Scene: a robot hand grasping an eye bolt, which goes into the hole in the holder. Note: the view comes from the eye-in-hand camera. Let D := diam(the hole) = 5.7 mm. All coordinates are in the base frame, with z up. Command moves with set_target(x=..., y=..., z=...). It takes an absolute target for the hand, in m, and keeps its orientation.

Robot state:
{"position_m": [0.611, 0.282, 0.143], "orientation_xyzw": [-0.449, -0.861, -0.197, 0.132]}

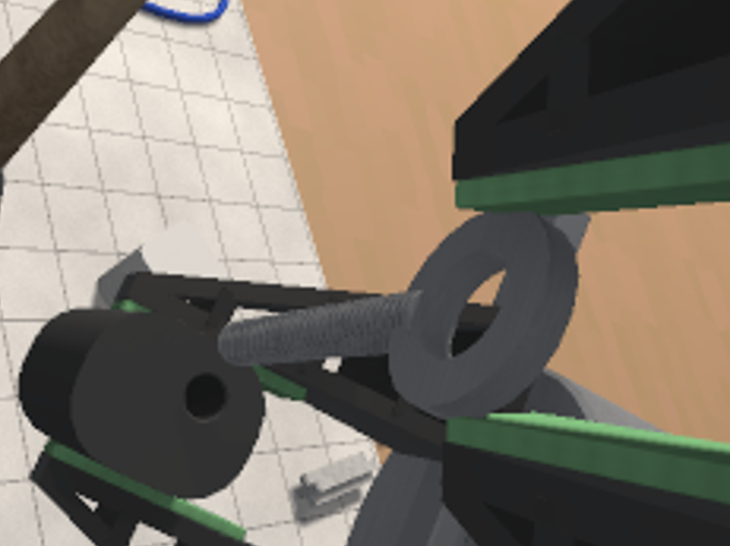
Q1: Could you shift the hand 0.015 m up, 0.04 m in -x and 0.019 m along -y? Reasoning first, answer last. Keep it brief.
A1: Now at [0.611, 0.282, 0.143]
Move by [-0.040, -0.019, 0.015]
x: 0.611 - 0.040 = 0.571
y: 0.282 - 0.019 = 0.263
z: 0.143 + 0.015 = 0.158
So: set_target(x=0.571, y=0.263, z=0.158)
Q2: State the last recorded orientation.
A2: [-0.449, -0.861, -0.197, 0.132]
